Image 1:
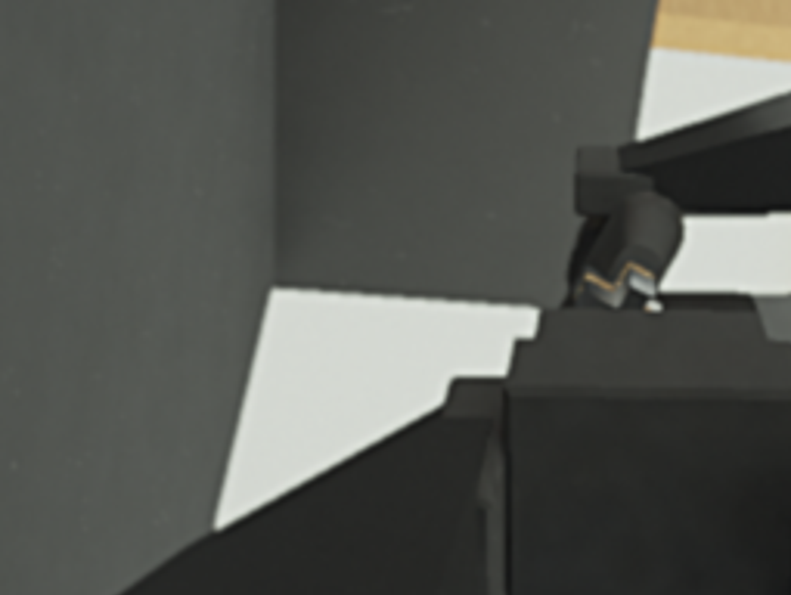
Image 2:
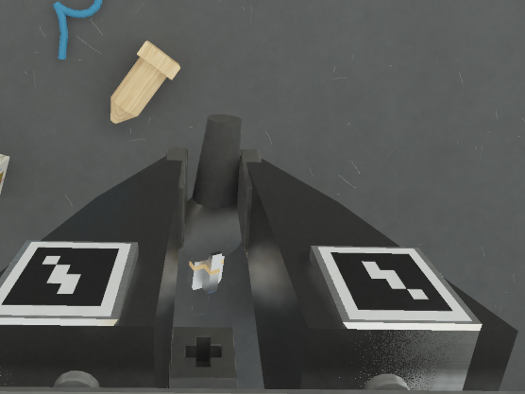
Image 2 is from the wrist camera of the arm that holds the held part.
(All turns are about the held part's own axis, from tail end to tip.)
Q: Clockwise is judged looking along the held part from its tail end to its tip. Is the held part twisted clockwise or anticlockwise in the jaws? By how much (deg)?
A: Anticlockwise, 29°
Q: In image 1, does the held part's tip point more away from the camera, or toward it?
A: Toward
